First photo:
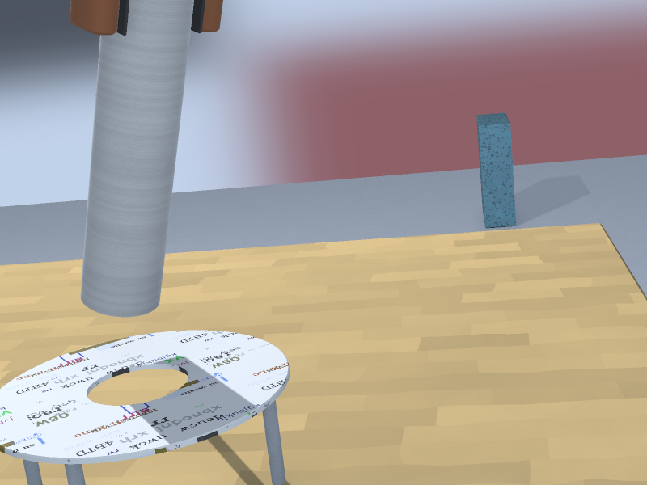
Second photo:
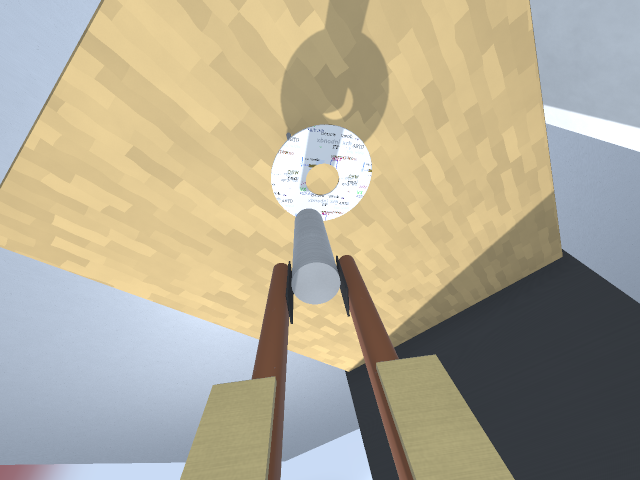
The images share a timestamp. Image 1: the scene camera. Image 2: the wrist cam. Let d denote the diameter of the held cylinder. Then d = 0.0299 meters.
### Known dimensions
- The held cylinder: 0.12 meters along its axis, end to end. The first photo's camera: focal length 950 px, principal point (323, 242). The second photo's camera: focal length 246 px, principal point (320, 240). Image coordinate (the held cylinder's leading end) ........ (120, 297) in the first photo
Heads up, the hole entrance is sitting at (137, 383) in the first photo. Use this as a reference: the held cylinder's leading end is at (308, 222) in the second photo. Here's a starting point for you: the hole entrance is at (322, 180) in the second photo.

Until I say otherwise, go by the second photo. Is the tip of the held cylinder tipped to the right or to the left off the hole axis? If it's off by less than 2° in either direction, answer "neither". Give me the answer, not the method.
neither

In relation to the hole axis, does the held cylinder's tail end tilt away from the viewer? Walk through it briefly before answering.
If it were straight, the held cylinder would be seen about 36° from end-on
It's seen about 18° from end-on
Its tail end leans 36 - 18 = 18° toward the viewer, so its tip points away from the viewer
Final answer: No

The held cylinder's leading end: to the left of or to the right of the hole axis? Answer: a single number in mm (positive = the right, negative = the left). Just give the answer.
-27.7

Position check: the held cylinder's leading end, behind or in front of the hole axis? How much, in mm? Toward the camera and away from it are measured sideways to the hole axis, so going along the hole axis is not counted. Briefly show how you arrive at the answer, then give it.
The second photo: tip at (308, 222), hole at (322, 180)
The first photo: tip at (120, 297), hole at (137, 383)
Let g be the gap along the axis, d the offset away from the second photo's camera, and s the offset to the right in the second photo
s ≈ -27.7 mm
In the second photo it looks 33.3 mm out along the axis: 0.47 g + 0.88 d + 0.1 s = 33.3
In the first photo it looks 33.4 mm out along the axis: 0.93 g + 0.26 d - 0.25 s = 33.4
Solving: g = 20.0 mm, d = 30.3 mm
Final answer: Behind, 30.3 mm

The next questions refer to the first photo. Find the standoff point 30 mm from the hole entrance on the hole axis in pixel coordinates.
(124, 302)

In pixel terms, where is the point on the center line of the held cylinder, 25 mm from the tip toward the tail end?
(126, 238)

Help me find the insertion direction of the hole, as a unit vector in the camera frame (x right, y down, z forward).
[0.11, 0.96, 0.26]

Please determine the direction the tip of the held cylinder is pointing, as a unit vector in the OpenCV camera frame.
[-0.17, 0.90, 0.39]

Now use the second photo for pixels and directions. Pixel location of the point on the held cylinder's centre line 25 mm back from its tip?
(309, 230)

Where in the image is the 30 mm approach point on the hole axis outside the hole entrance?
(328, 194)

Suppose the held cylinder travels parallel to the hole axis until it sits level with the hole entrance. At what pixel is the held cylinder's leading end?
(306, 212)

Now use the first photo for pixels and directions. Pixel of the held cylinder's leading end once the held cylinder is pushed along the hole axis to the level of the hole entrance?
(128, 345)
